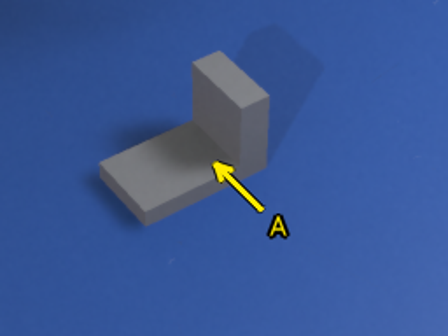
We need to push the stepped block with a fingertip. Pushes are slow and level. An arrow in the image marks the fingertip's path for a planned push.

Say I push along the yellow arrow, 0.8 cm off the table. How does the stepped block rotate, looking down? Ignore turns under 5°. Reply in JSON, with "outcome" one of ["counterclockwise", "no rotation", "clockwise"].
{"outcome": "no rotation"}
